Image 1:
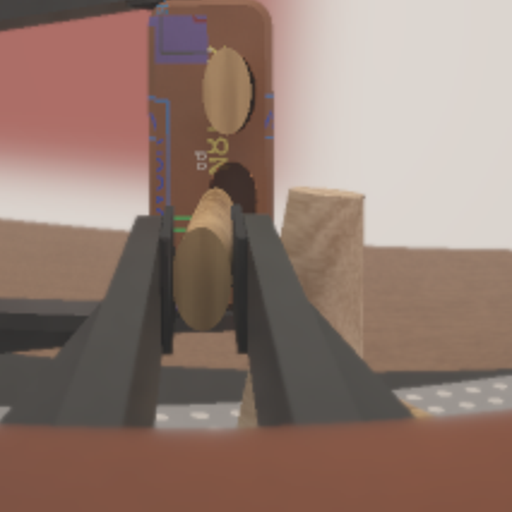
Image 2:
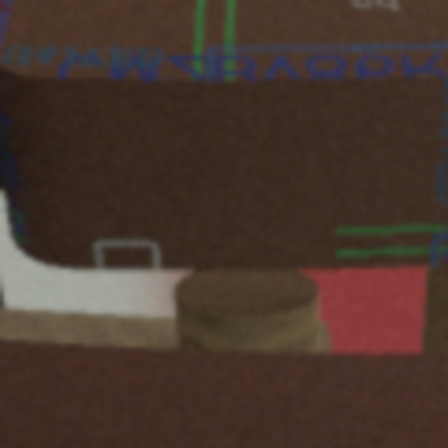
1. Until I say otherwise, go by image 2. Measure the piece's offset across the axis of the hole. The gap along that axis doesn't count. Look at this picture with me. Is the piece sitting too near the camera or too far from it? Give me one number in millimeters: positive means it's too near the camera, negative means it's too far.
+3 mm
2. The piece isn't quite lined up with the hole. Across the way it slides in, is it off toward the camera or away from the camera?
toward
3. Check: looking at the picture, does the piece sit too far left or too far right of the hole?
Too far left
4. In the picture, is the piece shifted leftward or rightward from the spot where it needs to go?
It's shifted leftward.
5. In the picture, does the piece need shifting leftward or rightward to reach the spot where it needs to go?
It needs shifting rightward.
